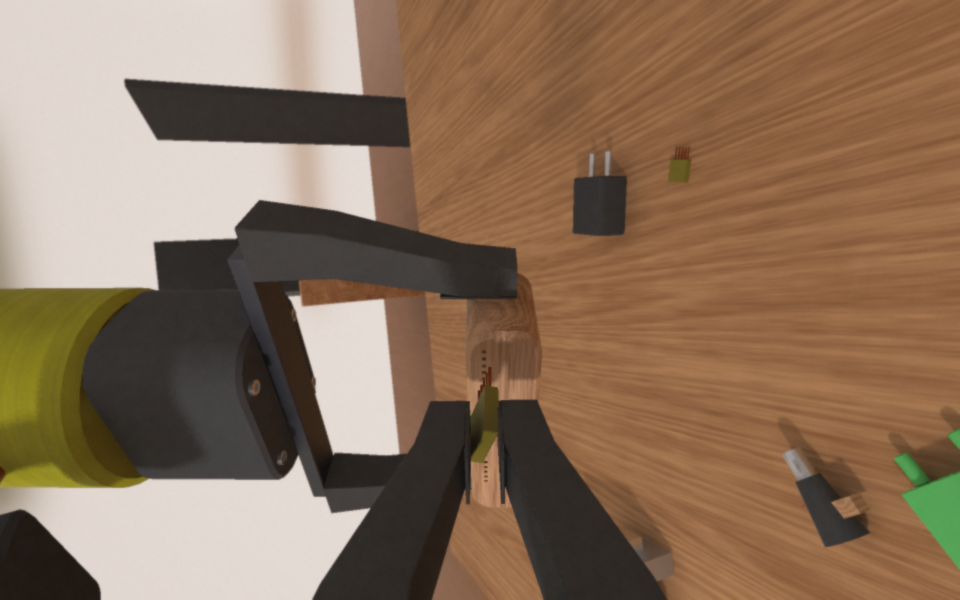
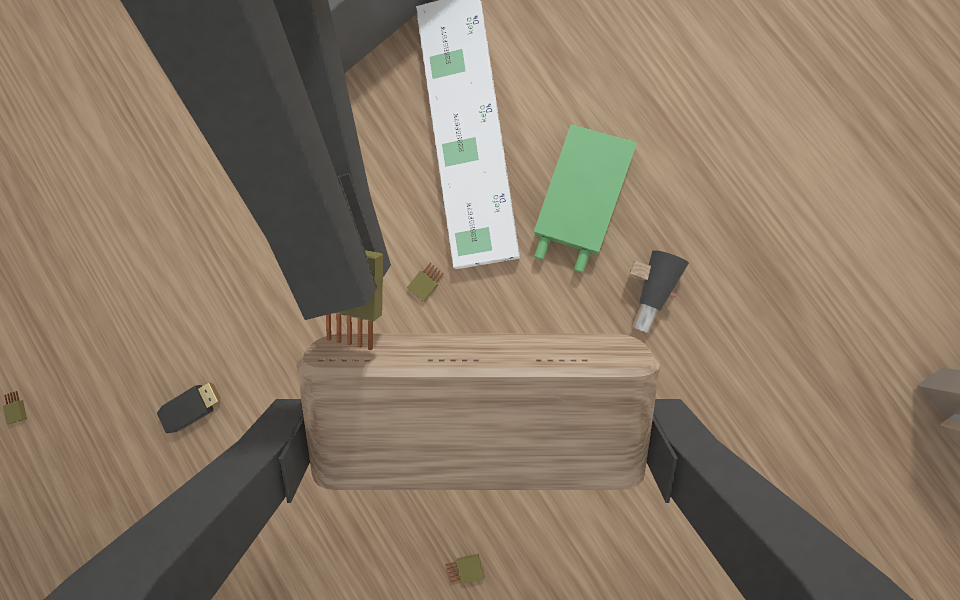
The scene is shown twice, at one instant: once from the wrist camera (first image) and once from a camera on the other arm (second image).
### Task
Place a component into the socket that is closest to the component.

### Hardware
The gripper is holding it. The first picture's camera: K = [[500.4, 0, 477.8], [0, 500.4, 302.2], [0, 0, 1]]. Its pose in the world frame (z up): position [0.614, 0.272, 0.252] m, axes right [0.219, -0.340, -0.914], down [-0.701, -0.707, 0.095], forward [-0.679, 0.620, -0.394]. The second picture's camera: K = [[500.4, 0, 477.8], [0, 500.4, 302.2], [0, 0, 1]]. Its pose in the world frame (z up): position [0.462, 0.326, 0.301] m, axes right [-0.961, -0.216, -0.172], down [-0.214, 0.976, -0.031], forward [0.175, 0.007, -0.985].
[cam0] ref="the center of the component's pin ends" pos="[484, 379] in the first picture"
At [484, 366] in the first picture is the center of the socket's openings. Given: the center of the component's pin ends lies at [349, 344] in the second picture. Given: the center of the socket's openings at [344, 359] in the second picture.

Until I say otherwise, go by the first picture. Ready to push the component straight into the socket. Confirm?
Not yet. Swing the component's back end 5 degrees closer to the camera, pivoting on its leading end. Roll it 17 degrees counterclockwise, as seen from its back end. Move the component 1.5 mm closer to the camera. Then slide it straight in.
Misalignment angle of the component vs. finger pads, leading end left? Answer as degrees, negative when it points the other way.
-1
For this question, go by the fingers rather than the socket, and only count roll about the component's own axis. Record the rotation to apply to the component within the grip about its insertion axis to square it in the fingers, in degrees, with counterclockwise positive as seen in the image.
+17°
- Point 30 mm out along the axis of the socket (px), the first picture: [486, 456]
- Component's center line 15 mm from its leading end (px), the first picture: [483, 425]
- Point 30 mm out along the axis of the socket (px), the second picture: [330, 225]
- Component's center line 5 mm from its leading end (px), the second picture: [349, 323]
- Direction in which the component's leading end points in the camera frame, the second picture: [-0.09, 0.93, 0.37]
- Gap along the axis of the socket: 3.8 mm
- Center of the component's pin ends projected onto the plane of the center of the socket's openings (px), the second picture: [350, 360]
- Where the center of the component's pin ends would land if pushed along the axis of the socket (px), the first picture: [483, 370]
